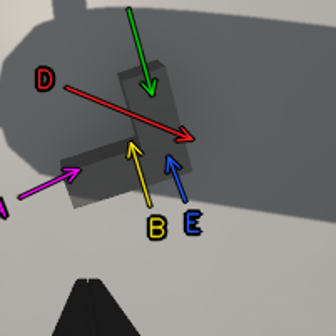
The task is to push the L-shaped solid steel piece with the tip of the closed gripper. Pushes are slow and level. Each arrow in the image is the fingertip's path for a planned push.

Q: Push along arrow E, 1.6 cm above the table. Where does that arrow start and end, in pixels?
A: From [185, 201] to [168, 157]

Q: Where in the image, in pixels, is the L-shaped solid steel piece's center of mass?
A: [132, 144]

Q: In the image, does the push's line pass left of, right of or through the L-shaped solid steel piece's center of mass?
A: Right of it

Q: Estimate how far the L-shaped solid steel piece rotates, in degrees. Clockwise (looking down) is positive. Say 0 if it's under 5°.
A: -13
